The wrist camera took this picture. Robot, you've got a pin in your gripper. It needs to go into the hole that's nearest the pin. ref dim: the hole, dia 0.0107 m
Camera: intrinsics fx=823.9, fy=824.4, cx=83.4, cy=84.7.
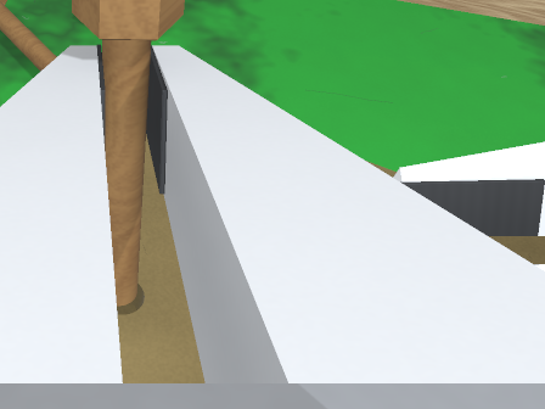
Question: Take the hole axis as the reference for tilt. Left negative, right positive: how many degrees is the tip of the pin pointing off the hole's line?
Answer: 3°

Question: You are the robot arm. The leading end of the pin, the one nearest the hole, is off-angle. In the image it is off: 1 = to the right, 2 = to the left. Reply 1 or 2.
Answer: 1

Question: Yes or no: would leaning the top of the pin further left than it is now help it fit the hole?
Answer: no
